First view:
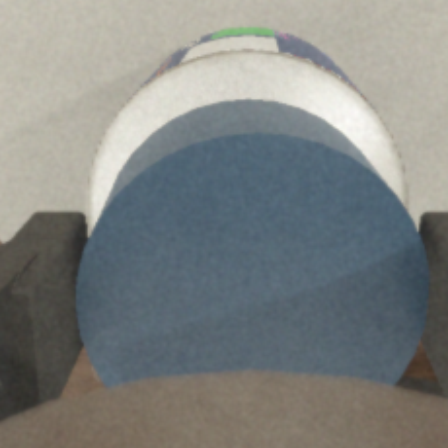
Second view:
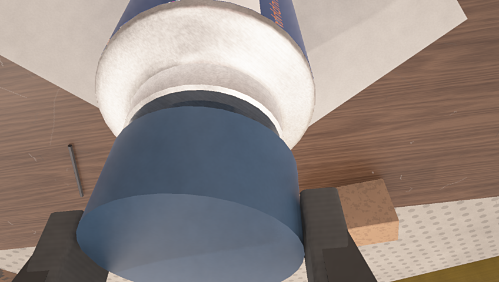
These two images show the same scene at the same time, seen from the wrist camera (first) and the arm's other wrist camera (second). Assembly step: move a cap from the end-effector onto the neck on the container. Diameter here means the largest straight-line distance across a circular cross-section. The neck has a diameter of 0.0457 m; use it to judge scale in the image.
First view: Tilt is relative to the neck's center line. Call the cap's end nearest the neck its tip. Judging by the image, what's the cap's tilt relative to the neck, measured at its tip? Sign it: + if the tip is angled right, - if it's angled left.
-3°
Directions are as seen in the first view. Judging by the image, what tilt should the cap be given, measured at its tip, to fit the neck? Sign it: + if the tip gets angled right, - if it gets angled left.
3°
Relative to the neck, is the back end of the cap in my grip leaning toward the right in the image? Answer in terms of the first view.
Yes
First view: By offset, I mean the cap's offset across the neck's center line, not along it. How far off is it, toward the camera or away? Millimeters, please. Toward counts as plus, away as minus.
+3.8 mm
